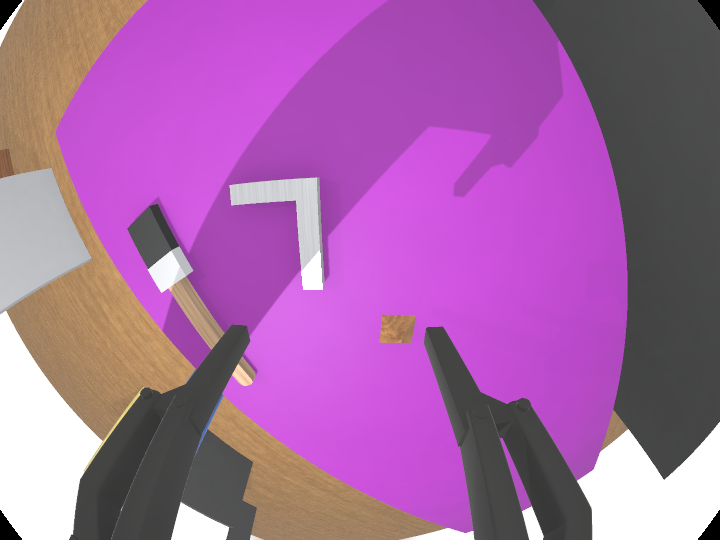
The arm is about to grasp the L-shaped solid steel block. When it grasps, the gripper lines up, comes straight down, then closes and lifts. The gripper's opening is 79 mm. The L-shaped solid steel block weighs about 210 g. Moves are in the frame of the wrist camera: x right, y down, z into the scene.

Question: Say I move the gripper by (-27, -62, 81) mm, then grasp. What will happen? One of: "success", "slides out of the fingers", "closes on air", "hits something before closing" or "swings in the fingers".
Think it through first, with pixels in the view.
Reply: Open fingertips: (258, 226) and (362, 224)
Their height above the table: 5 mm
Way in: clear.
The fingers overlap it by 9 mm from their tips.
Width at the pads: 14 mm
Once gripped, the pads press on it head-on.
Weight: about 210 g
Center of mass: (292, 217), 13 mm horizontally from the middle of where it's gripped
The pads can hold that.
Answer: success

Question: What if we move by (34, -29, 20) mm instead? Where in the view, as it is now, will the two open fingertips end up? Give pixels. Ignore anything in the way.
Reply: (327, 269) and (478, 269)

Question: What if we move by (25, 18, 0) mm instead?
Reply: (302, 374) and (472, 369)

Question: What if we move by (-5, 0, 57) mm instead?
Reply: (275, 313) and (396, 314)

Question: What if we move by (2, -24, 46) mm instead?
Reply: (279, 277) and (410, 277)
